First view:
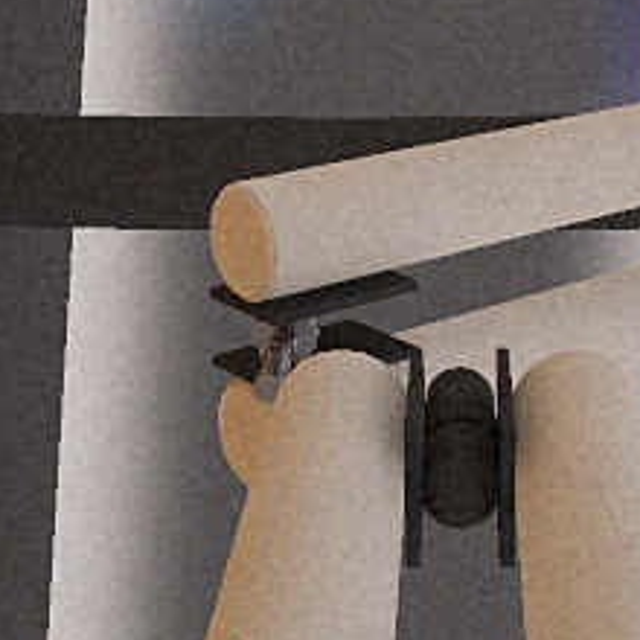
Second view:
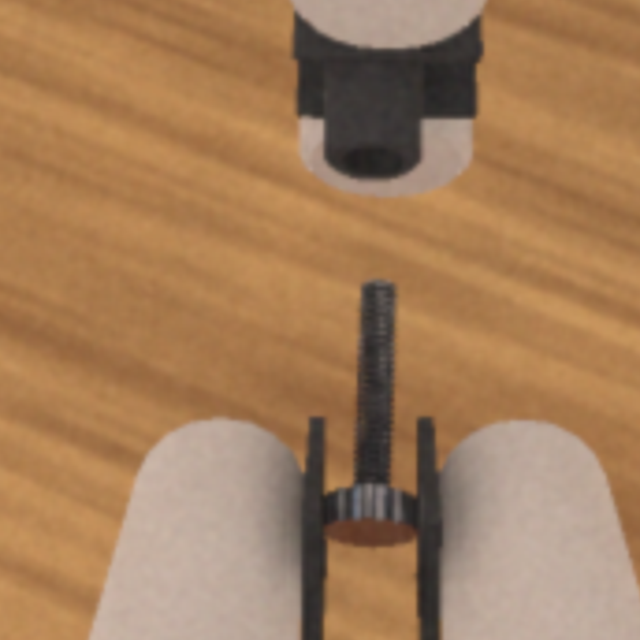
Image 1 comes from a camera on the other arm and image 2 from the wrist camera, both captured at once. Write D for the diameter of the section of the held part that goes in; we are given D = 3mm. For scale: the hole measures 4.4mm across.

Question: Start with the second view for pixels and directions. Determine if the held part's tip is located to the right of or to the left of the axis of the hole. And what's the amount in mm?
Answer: 1 mm right
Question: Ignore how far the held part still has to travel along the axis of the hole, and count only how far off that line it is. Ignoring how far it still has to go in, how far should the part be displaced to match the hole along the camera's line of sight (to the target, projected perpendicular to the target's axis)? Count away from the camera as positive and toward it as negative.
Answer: -20 mm
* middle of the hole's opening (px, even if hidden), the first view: (459, 397)
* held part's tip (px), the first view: (267, 390)
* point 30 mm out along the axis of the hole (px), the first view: (459, 304)
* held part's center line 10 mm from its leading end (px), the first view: (278, 358)
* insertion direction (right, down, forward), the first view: [-0.01, 0.24, -0.97]
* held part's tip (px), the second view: (379, 286)
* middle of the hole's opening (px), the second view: (372, 161)
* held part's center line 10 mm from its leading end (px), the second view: (374, 407)
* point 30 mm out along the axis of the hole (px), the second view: (367, 583)
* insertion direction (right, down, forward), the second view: [0.02, -0.89, 0.46]
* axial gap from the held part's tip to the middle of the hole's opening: 1 mm
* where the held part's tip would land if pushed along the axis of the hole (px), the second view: (379, 277)
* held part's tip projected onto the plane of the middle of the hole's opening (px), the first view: (266, 392)
